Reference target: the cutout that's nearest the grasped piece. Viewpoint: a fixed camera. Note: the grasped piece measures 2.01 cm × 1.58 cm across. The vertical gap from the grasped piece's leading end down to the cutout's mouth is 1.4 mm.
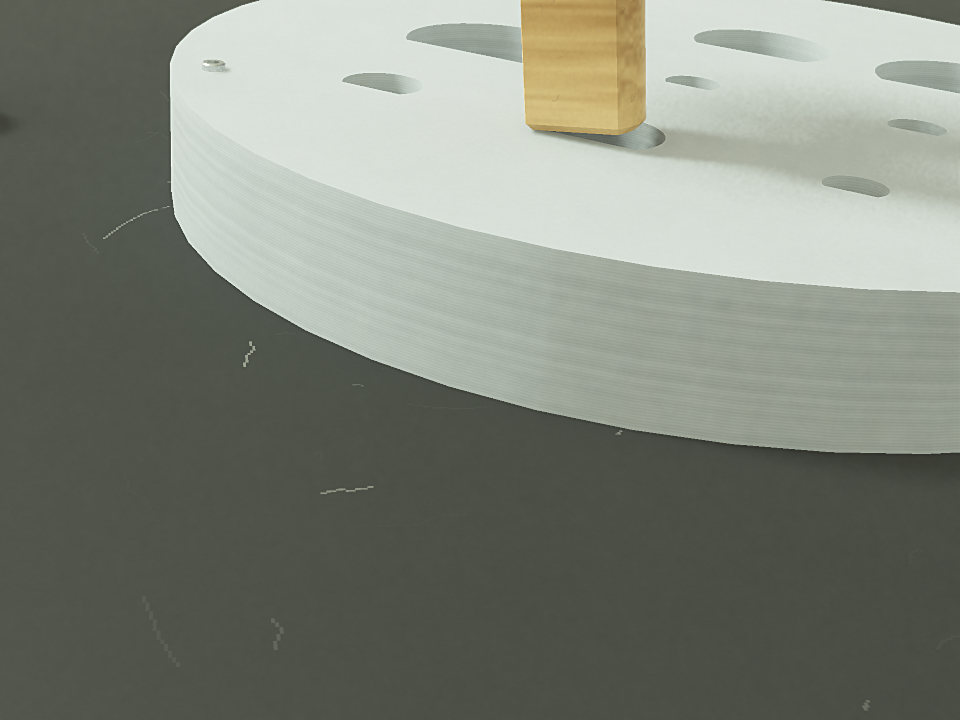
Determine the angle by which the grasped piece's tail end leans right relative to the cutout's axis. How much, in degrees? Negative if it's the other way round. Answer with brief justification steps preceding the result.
Bottom at (585, 126)
10 mm back along its center line: (584, 66)
If it were straight, that would be at (592, 66)
The difference has a component of 8.2 px left
At about 6.13 px/mm, that's 8.2 / 6.13 = 1.3 mm
Its tail end leans asin(1.3 / 10) = 7° that way, so its bottom points right
=> -7

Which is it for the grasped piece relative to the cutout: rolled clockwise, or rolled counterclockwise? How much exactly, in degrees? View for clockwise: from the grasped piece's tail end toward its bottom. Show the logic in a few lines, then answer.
Across its bottom, its midline runs from (537, 123) to (634, 129)
Matched to the cutout, that would run from (537, 123) to (634, 129)
So it's rolled about 0°
=> 0 degrees

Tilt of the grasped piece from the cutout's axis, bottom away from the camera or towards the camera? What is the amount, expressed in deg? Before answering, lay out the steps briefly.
If it were straight, the grasped piece would be seen about 74° from end-on
It's seen about 78° from end-on
Its tail end leans 78 - 74 = 4° away from the camera, so its bottom points towards the camera
=> towards, 4 degrees
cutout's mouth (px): (602, 131)
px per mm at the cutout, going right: 6.0
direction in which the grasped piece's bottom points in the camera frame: [0.05, 0.93, 0.37]
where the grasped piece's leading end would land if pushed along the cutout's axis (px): (584, 134)
